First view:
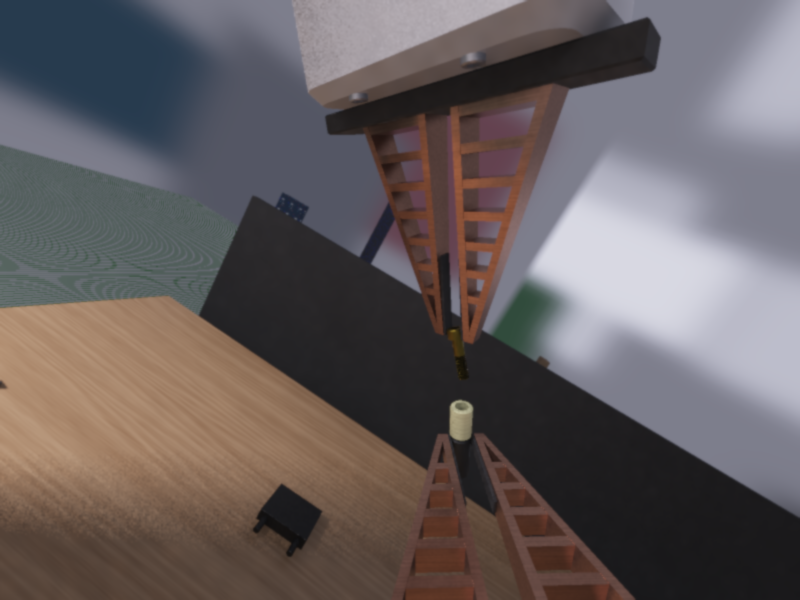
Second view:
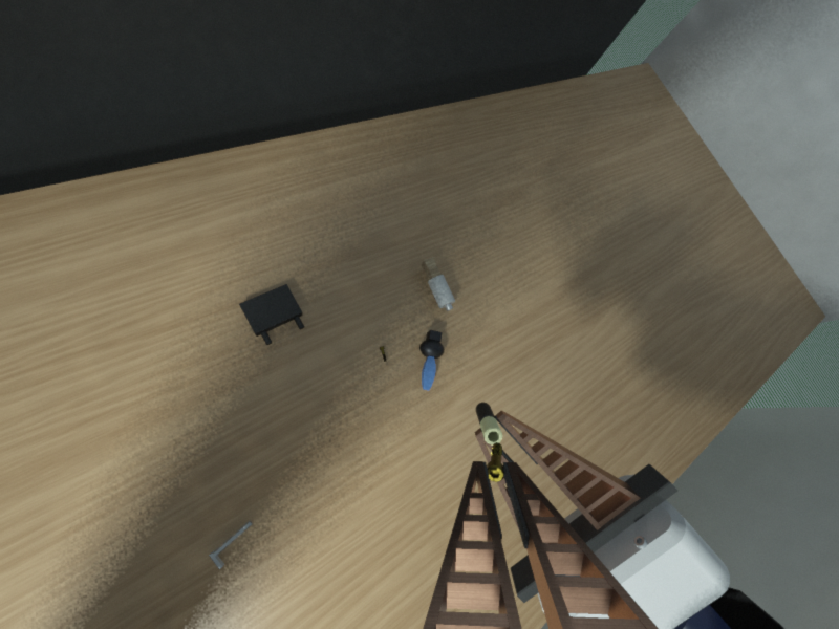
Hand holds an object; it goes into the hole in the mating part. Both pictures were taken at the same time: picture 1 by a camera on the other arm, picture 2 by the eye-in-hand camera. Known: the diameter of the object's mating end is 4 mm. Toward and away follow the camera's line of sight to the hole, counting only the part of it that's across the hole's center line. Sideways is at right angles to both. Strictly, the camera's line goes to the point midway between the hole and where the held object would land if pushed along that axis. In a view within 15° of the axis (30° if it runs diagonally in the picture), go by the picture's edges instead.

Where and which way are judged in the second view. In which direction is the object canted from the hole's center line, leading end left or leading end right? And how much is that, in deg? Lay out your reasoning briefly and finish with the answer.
Leading end at [497, 447]
10 mm back along its center line: [496, 460]
If it were straight, that would be at [502, 461]
The difference has a component of 6.1 px left
At about 2.72 px/mm, that's 6.1 / 2.72 = 2.2 mm
Its rear end leans asin(2.2 / 10) = 13° that way, so its leading end points right
Answer: Right, 13°
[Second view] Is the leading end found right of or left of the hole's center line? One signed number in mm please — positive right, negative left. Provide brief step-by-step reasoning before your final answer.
Leading end at [497, 447], hole at [493, 436]
Gap along the axis ≈ 10.9 mm
Pushed straight in, it lands at [492, 433]
Its miss has a component of 0.0 px left
Scale that way ≈ 2.34 px/mm
Offset = 0.0 / 2.34 = 0.0 mm
Answer: 0.0
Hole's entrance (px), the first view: [461, 406]
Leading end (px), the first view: [463, 378]
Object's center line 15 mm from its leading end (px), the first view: [456, 337]
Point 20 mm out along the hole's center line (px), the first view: [464, 356]
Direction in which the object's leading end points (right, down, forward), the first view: [0.19, 0.97, 0.13]
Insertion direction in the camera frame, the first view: [0.01, 0.96, 0.29]
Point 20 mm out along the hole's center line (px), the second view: [503, 462]
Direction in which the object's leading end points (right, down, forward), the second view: [0.27, -0.13, 0.95]
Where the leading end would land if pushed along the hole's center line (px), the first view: [462, 404]
